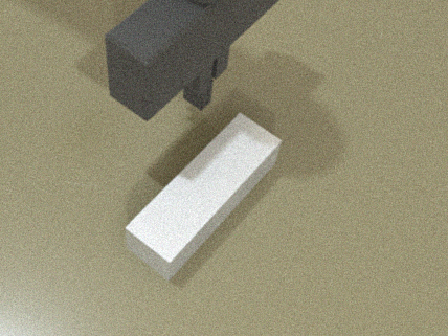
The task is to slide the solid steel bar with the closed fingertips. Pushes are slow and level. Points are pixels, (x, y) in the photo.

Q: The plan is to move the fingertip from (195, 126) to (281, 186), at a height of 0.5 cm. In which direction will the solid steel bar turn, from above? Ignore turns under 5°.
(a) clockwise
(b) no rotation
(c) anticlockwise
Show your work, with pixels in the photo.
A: In the photo, it goes mostly right.
The center of mass is at (205, 193). Projected to the push's height, it's at (204, 200).
The push's line passes above the center of mass.
Pushing right, above the center of mass, turns it clockwise.
Answer: a
